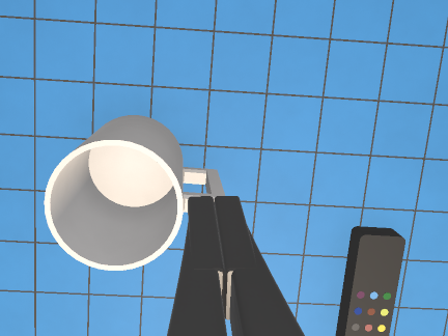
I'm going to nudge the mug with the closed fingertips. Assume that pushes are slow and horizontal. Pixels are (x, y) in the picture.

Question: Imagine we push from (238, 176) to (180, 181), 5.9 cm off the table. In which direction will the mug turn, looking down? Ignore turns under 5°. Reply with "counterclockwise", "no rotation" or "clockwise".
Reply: no rotation

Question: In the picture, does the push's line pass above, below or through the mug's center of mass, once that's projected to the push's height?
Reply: Through it

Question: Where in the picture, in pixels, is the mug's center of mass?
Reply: (135, 178)
